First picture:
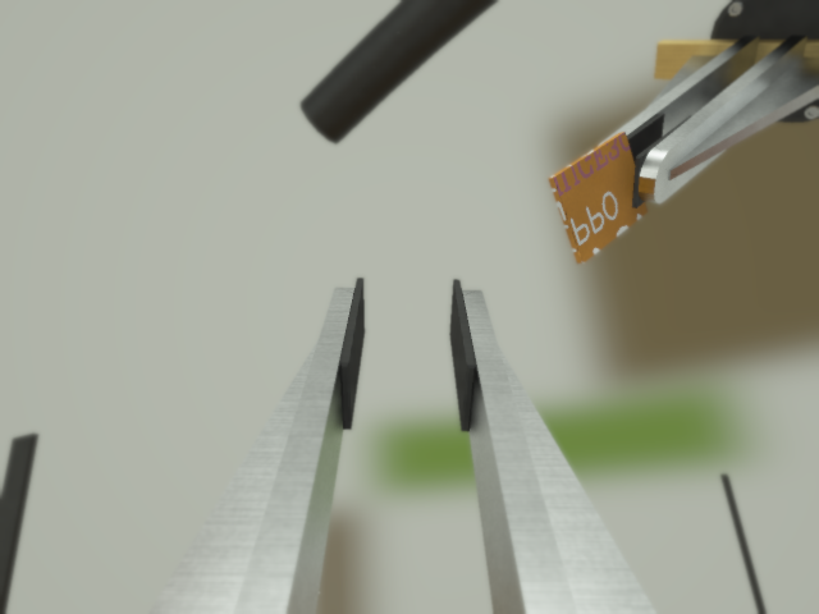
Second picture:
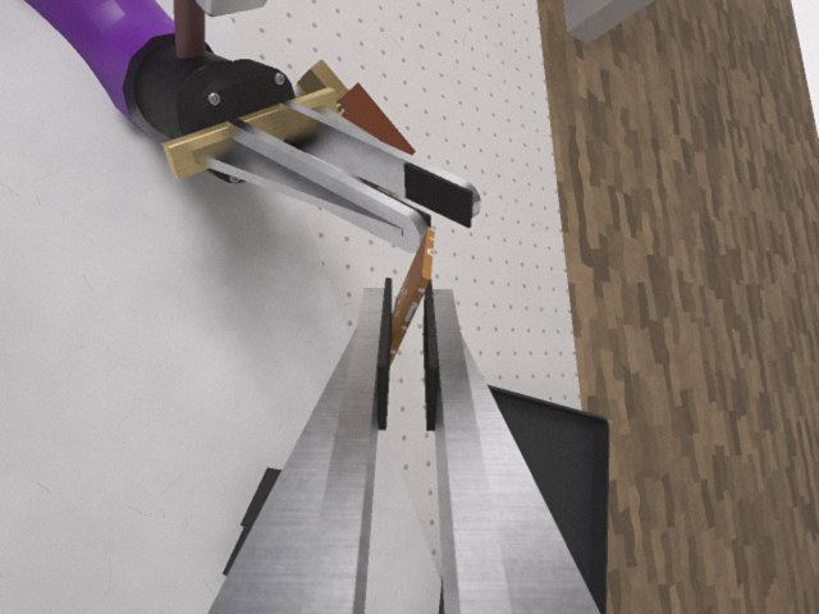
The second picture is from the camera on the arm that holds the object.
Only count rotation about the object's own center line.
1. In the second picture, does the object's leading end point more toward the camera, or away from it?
away
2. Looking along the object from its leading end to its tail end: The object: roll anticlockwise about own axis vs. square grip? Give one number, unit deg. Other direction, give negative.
20.7
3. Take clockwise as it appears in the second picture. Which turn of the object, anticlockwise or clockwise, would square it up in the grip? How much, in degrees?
20.7 degrees anticlockwise
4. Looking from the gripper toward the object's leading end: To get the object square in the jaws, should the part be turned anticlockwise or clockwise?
anticlockwise
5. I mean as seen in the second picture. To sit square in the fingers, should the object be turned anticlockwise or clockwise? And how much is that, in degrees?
20.7 degrees anticlockwise
